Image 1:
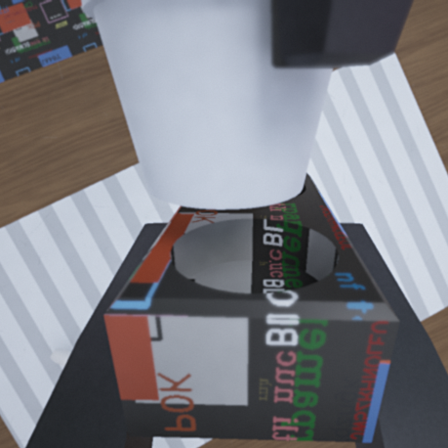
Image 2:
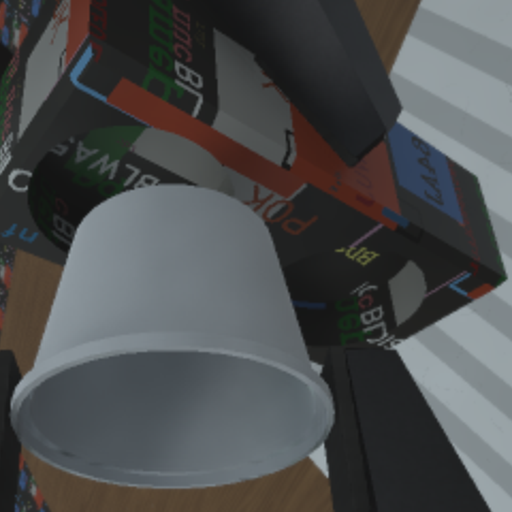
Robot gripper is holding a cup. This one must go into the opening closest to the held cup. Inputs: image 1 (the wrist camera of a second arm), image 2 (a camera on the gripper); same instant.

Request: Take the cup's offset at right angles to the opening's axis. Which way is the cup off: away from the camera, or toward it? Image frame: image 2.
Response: toward
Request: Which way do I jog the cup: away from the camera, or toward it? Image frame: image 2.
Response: away
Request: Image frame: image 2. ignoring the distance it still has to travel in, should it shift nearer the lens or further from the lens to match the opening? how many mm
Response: further from the lens, 3.1 mm
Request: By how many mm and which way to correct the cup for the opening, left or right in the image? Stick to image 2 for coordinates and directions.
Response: 6.9 mm left
